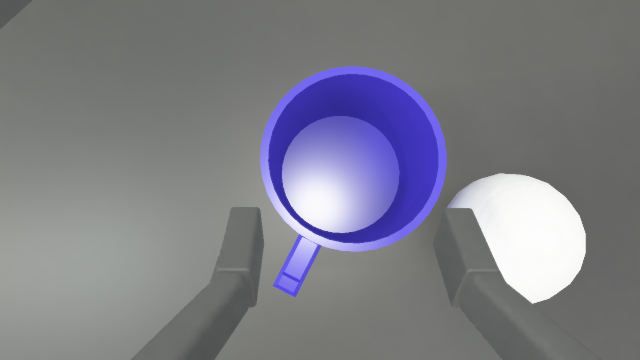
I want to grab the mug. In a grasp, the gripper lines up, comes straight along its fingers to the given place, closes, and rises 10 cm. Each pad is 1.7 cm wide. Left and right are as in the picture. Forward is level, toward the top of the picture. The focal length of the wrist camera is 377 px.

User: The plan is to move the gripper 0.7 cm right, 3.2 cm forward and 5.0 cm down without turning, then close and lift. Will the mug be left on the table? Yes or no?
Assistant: Yes

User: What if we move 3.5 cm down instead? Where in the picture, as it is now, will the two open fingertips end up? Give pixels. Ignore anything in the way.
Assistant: (273, 223) and (410, 223)

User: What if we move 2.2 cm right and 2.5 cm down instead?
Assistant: (324, 223) and (470, 224)

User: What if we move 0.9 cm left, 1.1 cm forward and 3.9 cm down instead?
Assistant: (253, 198) and (387, 199)

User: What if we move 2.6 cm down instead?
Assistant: (270, 223) and (416, 224)
